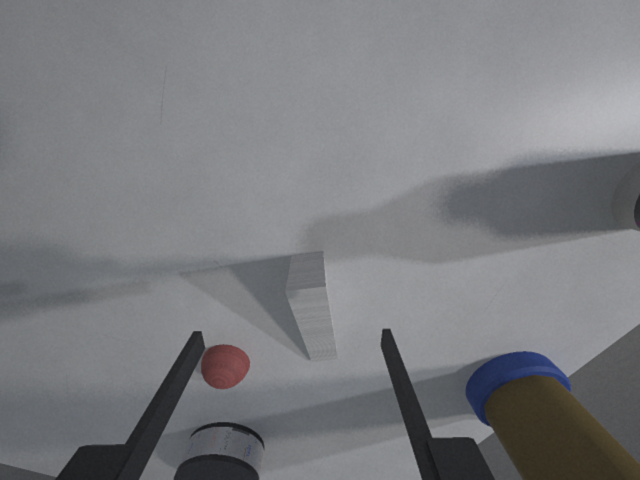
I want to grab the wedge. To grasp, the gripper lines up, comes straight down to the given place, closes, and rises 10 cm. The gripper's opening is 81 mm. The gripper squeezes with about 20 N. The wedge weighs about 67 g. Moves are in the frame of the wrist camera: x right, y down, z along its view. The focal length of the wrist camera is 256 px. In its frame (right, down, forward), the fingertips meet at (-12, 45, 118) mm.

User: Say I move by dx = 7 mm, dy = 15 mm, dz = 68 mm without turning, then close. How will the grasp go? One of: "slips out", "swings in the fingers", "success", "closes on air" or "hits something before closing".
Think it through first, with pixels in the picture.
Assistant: Open fingertips: (257, 322) and (368, 320)
Their height above the table: 32 mm
Way in: clear.
The fingers overlap it by 4 mm from their tips.
Width at the pads: 25 mm
Once gripped, the pads press on it about 10° from head-on.
Weight: about 67 g
Center of mass: (314, 307), 2 mm horizontally from the middle of where it's gripped
The pads can hold that.
Answer: success

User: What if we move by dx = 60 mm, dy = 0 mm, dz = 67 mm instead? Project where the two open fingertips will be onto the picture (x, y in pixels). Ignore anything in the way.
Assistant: (329, 302) and (441, 301)

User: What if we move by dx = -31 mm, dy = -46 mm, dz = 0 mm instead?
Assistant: (137, 237) and (314, 236)

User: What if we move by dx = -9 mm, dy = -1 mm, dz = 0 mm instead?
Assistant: (184, 336) and (361, 334)

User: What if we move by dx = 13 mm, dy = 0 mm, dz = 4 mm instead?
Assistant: (234, 335) and (405, 333)
